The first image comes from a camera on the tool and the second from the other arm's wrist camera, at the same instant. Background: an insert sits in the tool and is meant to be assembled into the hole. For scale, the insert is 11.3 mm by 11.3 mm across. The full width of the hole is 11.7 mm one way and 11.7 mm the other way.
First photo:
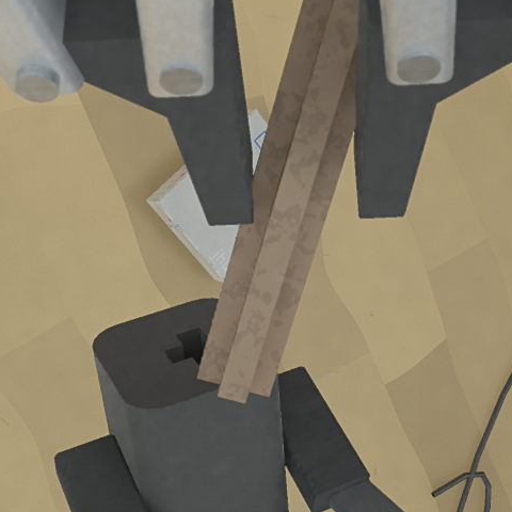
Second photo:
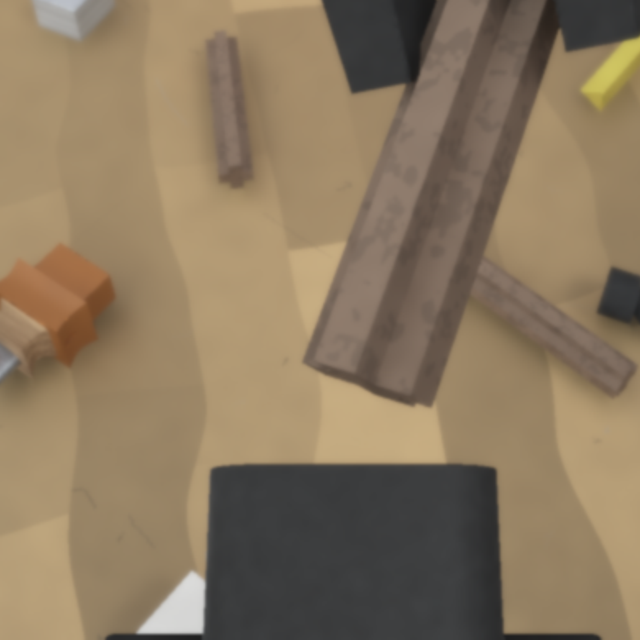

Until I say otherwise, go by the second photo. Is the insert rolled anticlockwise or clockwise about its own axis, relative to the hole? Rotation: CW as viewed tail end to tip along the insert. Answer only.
Clockwise
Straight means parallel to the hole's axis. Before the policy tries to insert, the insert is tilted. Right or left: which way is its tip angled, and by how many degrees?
Left, 20 degrees
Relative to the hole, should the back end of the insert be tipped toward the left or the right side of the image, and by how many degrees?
Toward the left side, 20 degrees
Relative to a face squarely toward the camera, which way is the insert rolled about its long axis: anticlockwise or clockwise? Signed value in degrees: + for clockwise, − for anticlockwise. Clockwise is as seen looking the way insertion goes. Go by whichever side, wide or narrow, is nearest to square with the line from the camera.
32
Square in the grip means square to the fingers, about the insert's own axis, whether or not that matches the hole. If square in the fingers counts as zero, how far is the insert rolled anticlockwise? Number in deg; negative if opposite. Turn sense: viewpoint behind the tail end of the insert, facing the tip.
-1
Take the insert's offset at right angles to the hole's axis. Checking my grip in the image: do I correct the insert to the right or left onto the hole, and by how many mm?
Right, 1.7 mm
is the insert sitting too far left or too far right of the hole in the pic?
too far left
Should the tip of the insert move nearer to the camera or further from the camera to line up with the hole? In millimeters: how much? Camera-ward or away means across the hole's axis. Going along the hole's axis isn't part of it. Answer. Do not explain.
20.2 mm further
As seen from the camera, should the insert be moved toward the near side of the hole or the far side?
far
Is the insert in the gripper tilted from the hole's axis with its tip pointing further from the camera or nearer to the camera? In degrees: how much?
3° further
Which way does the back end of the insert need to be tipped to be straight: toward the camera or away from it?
The back end needs to be tipped away from the camera.
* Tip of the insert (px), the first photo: (234, 380)
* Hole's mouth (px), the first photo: (199, 344)
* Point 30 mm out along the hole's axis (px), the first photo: (179, 187)
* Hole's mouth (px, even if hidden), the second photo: (384, 475)
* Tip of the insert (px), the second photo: (365, 385)
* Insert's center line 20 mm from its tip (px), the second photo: (440, 174)
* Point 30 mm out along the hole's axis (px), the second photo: (381, 193)
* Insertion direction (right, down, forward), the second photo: [0.00, 0.94, -0.35]
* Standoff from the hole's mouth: 5.9 mm
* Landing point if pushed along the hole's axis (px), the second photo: (365, 455)
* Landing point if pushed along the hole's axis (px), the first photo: (237, 411)
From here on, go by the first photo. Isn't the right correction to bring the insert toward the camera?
No
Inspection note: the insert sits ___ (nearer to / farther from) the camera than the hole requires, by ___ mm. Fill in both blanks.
Nearer to, 19.7 mm
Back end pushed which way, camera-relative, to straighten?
Toward the camera.
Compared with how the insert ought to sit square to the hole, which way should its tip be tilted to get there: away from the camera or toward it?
Away from the camera
